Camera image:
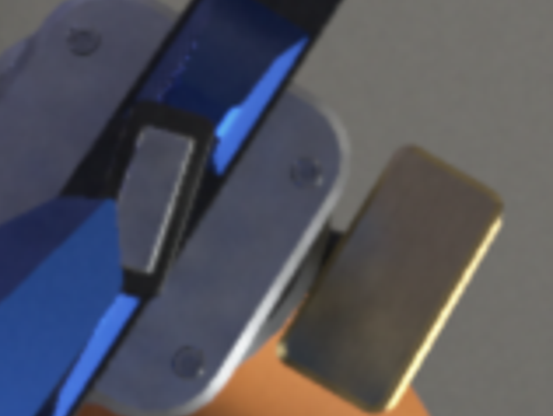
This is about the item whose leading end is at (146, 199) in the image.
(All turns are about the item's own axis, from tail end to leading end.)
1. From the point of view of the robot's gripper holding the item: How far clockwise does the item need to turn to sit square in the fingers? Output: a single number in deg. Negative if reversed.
-15
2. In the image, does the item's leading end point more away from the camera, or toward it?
toward
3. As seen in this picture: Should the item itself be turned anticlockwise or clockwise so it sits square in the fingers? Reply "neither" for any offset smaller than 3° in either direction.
clockwise
